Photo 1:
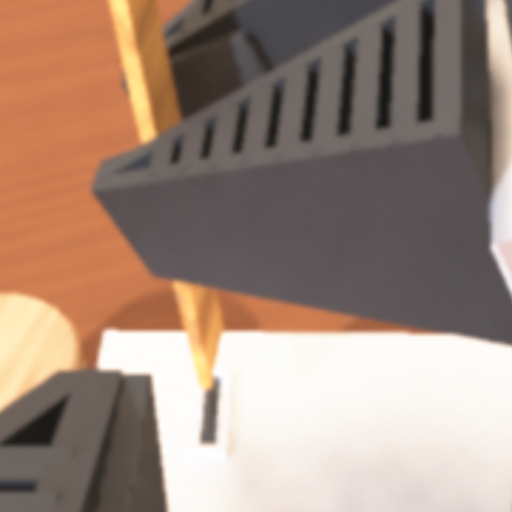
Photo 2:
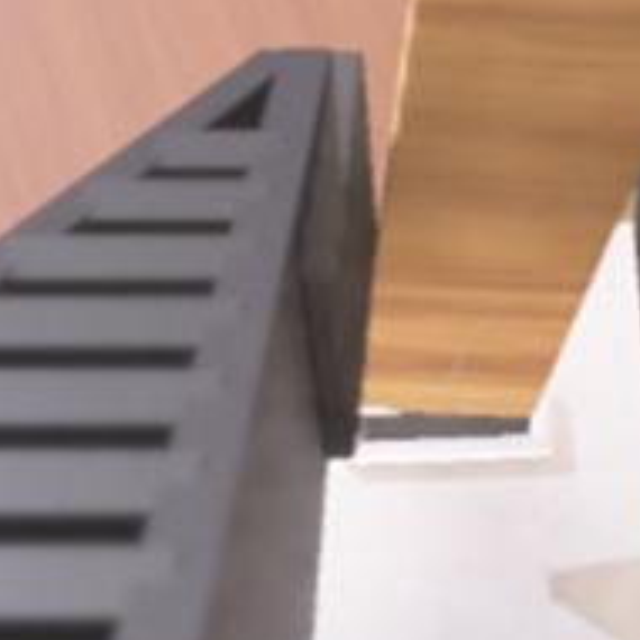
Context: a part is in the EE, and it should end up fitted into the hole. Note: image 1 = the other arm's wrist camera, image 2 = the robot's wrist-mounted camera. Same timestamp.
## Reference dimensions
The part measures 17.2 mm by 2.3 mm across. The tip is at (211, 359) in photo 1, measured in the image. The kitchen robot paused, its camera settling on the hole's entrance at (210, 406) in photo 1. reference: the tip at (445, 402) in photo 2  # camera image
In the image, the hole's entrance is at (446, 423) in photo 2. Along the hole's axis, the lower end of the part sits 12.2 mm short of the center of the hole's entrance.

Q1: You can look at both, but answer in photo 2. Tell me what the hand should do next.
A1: Swing the part's tail end 9° left and 7° down in the image, pivoting on its tip. Twist it 2° counterclockwise, as seen from its tail end. Move the part 1.1 mm up in the image. Then slide it straight in.
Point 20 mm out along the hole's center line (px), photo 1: (201, 329)
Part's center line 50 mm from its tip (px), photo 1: (154, 97)
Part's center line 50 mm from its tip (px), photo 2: (527, 117)
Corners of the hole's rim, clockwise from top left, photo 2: (359, 411), (532, 405), (533, 434), (359, 441)
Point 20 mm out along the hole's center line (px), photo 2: (437, 367)
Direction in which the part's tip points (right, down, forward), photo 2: [-0.15, 0.50, 0.86]
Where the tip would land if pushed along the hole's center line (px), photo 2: (450, 433)
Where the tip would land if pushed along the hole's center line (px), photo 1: (216, 405)

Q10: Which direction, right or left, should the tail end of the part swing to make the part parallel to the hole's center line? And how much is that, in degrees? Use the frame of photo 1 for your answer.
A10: Right, 5°
